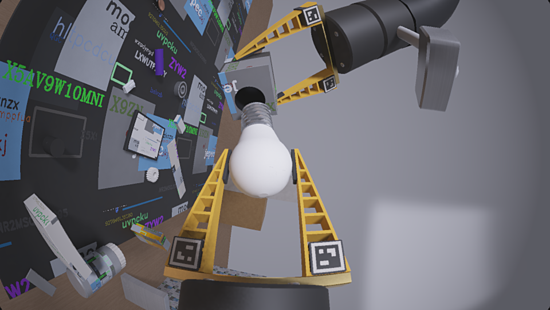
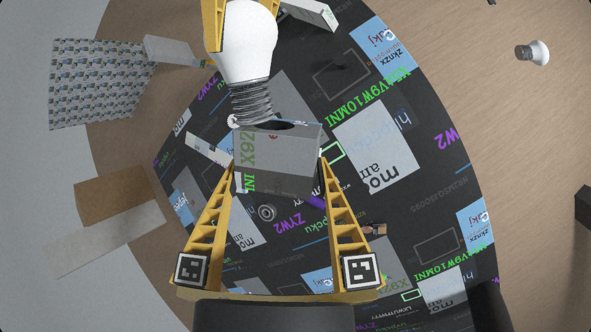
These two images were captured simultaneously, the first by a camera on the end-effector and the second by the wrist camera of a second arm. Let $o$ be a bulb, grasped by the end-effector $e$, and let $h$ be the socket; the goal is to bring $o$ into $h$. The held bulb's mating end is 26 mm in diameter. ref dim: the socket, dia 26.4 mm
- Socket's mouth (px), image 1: (249, 100)
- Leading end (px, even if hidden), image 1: (255, 112)
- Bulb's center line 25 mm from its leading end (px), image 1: (257, 134)
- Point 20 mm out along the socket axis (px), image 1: (247, 113)
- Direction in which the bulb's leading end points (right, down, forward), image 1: [-0.12, -0.82, 0.56]
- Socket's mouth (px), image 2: (273, 124)
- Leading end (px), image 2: (255, 119)
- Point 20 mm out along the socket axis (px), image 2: (275, 93)
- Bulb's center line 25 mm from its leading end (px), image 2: (248, 80)
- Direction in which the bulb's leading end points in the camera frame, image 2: [0.12, 0.88, 0.47]
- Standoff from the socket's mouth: 0.0028 m
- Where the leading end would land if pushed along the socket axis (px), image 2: (255, 124)
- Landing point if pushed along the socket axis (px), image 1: (256, 111)
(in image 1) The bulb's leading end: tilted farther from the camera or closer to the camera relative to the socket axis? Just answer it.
Closer
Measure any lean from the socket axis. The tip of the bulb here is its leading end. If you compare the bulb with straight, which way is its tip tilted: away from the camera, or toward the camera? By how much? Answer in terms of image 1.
Toward the camera, 7.9 degrees
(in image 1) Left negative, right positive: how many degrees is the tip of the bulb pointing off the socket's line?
-8.4°
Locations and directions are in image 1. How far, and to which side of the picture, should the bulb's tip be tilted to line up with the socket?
8.4° to the right
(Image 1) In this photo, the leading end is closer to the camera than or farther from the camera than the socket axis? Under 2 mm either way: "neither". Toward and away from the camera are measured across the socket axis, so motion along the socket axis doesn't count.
Farther
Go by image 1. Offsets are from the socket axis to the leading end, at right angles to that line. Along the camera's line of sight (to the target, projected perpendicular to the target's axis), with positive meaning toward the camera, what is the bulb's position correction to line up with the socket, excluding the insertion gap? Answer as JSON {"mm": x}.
{"mm": 9.8}
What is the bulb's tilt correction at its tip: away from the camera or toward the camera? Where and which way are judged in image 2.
The tip needs 1.8° toward the camera.
